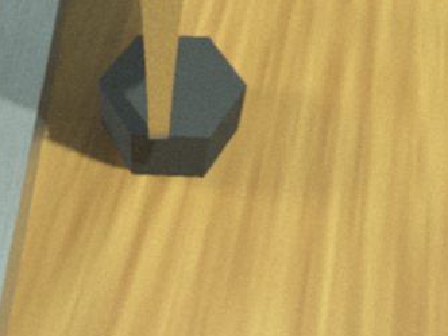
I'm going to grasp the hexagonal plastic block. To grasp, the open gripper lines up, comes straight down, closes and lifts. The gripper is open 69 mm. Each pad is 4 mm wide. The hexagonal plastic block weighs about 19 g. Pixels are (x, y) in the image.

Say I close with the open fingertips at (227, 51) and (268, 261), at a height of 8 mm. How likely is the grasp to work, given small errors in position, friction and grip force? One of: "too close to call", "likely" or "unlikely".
unlikely
